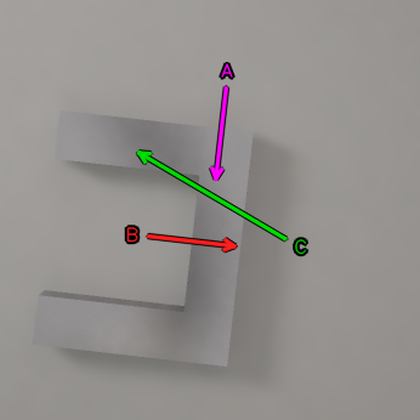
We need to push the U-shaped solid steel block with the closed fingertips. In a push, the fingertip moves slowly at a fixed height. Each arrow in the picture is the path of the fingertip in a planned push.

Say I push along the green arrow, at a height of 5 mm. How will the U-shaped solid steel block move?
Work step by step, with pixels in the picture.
The push goes from (285, 238) to (139, 152).
In the picture, it goes mostly left.
The center of mass is at (163, 238).
The push's line passes above the center of mass.
Pushing left, above the center of mass, turns it counterclockwise.
Answer: It slides, and turns counterclockwise by about 35° (seen from above).
